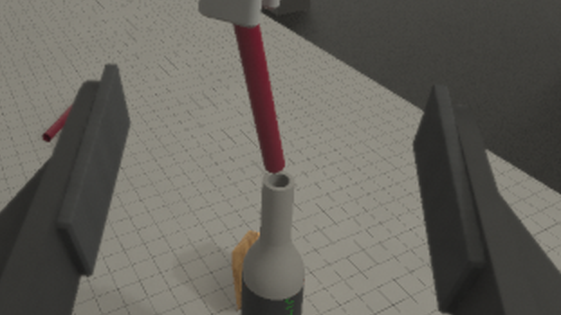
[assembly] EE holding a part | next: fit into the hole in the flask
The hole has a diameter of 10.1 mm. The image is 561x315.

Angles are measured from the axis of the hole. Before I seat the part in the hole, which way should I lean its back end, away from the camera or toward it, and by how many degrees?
Away from the camera, by 19 degrees.
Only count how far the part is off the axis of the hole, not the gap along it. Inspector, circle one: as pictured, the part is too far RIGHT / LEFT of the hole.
Left
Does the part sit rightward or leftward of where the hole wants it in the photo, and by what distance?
Leftward, 2 mm
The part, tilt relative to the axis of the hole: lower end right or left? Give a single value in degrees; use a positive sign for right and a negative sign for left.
9
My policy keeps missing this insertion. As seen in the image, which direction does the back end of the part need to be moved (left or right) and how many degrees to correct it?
Right, 9 degrees
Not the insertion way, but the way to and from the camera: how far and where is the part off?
5 mm too close to the camera
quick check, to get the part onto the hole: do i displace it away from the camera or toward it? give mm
away from the camera, 5 mm
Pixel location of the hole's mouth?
[278, 180]
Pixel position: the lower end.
[274, 164]
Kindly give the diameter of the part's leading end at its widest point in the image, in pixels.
21
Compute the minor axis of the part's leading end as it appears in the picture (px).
18
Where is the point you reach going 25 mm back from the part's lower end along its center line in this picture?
[267, 127]
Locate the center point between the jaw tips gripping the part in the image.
[239, 11]
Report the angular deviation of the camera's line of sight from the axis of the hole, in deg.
53
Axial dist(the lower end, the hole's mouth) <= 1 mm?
No
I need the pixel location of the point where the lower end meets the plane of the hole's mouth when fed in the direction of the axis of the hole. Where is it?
[273, 186]
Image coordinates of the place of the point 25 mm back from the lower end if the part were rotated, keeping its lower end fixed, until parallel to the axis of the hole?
[277, 114]
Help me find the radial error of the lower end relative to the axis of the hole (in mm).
5
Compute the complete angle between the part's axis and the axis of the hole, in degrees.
21
